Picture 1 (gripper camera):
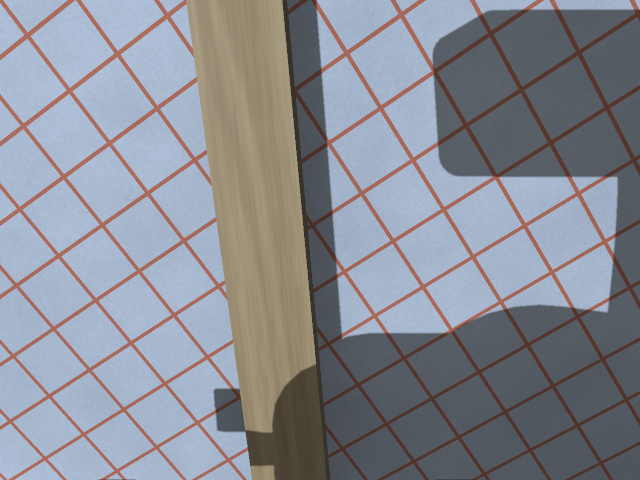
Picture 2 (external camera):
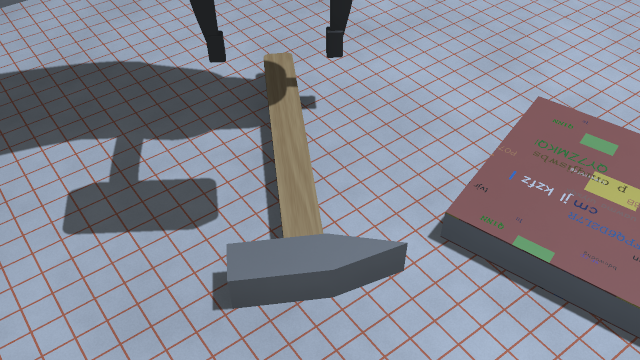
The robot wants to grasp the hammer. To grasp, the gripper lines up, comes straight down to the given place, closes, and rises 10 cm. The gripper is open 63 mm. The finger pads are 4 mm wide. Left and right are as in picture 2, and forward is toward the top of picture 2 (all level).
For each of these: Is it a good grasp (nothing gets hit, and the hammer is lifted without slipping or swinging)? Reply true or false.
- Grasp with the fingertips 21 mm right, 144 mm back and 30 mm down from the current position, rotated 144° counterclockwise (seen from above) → true
